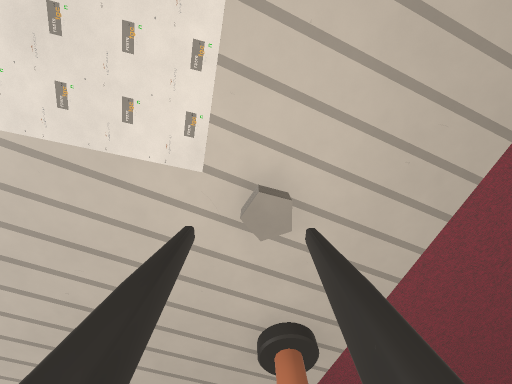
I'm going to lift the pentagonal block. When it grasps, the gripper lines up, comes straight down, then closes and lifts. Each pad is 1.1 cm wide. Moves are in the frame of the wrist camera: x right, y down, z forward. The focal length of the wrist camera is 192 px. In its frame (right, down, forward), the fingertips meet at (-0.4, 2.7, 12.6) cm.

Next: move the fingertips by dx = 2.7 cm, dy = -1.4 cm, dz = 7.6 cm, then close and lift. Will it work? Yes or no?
Yes

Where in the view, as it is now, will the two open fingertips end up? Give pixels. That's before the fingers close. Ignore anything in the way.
(243, 203) and (312, 205)

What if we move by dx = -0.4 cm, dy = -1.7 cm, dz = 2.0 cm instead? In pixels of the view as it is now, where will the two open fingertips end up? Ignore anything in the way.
(198, 204) and (293, 206)

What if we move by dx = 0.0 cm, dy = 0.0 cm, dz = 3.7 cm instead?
(208, 223) and (294, 224)
